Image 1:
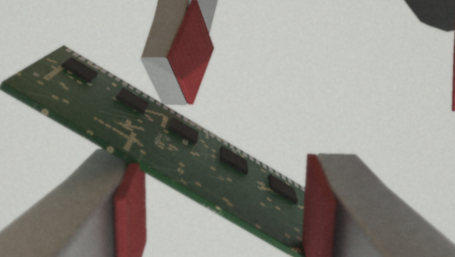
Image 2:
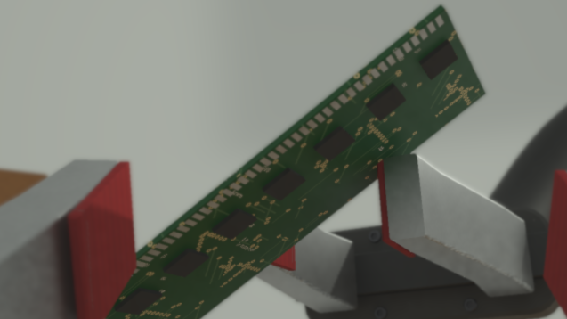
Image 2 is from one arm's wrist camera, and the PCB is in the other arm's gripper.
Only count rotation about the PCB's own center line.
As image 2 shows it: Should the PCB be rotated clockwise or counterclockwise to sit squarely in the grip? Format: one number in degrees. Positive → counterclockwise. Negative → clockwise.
-31

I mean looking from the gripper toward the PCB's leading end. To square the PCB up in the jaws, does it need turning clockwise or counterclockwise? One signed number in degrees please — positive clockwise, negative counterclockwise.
-31

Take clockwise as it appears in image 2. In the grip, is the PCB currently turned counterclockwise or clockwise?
counterclockwise
